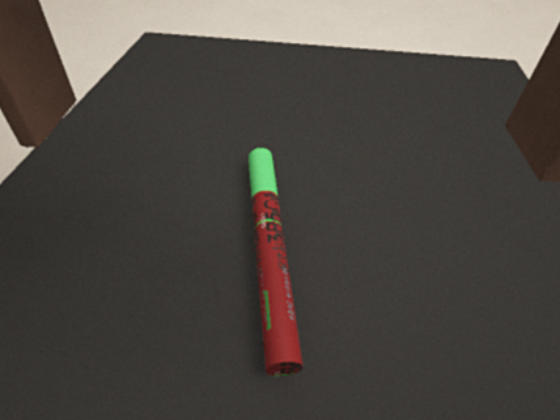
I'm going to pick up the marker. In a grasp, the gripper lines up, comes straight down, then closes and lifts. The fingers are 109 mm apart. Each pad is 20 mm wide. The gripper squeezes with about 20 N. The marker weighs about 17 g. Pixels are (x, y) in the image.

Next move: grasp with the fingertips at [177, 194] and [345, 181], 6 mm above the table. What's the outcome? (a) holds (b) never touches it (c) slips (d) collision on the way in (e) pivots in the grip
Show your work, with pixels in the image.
Way in: clear.
The fingers overlap it by 10 mm from their tips.
Width at the pads: 16 mm
Once gripped, the pads press on it head-on.
Weight: about 17 g
Center of mass: [269, 237], 42 mm horizontally from the middle of where it's gripped
The pads can hold that.
Answer: a
